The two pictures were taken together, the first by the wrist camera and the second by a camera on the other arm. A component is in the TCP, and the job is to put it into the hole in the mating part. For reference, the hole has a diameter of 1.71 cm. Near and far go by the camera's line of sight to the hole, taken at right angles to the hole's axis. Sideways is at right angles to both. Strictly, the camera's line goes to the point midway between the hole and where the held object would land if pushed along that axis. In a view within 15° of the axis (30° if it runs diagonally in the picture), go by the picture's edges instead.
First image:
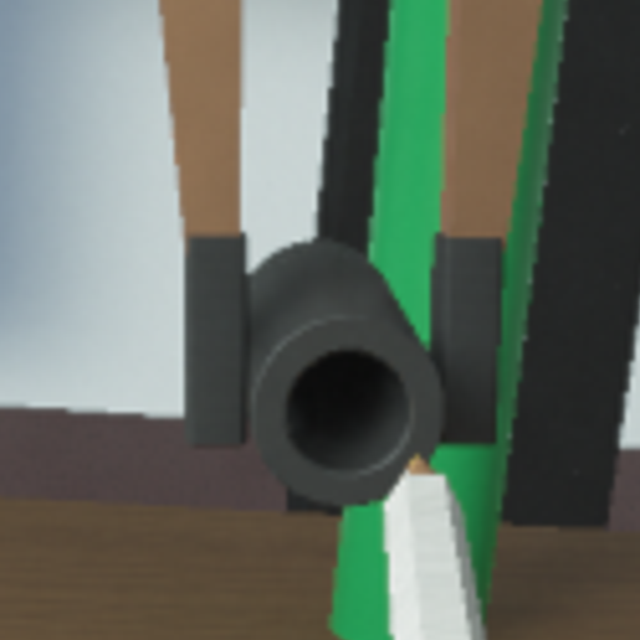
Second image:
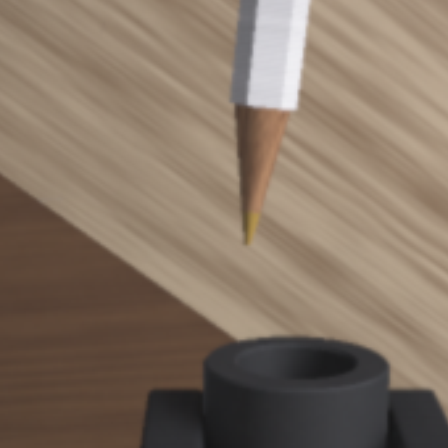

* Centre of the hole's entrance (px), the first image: (349, 413)
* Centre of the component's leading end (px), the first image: (417, 459)
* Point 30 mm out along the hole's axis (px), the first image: (373, 479)
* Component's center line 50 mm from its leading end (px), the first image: (433, 596)
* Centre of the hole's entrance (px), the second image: (296, 360)
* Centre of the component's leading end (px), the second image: (247, 244)
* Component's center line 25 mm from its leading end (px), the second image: (267, 62)
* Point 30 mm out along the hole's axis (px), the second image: (301, 151)
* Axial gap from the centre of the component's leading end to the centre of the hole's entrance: 16.8 mm
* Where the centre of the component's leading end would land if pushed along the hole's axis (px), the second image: (246, 357)
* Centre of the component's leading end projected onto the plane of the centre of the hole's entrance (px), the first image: (400, 424)

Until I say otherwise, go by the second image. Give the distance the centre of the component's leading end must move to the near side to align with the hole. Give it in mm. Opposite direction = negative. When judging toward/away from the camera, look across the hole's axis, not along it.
1.0

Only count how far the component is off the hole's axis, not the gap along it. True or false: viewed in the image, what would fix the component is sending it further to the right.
True

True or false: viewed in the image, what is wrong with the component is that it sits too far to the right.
False

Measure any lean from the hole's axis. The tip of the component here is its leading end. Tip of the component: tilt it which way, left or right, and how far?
6° to the right

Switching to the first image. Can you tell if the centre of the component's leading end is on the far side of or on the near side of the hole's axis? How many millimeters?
Far side, 4.3 mm

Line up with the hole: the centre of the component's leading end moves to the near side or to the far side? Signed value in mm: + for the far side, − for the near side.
-4.3

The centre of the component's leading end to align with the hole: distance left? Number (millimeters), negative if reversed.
6.0
